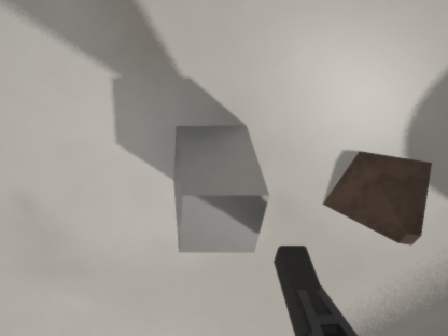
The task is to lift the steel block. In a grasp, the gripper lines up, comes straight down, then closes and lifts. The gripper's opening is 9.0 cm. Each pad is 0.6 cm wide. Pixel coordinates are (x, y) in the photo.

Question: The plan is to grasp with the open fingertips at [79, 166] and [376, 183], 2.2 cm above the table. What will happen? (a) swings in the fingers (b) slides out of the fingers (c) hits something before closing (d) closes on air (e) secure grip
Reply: e
